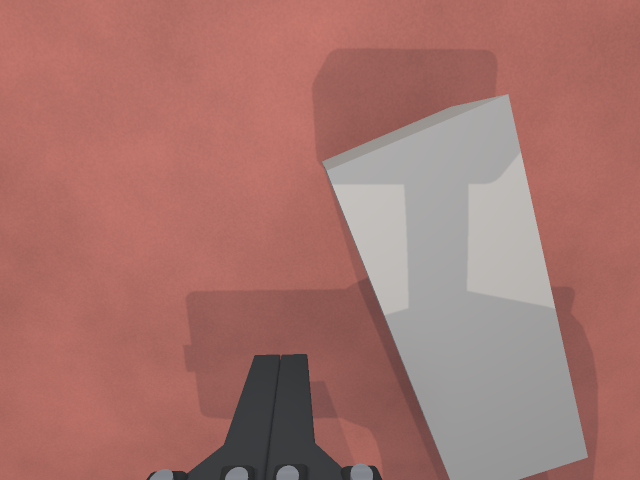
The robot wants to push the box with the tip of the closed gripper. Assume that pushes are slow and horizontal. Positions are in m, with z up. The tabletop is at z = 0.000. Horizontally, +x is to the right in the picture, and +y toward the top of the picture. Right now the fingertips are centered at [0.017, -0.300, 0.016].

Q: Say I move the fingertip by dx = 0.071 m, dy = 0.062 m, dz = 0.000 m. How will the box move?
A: It slides, and turns clockwise by about 45° (seen from above).
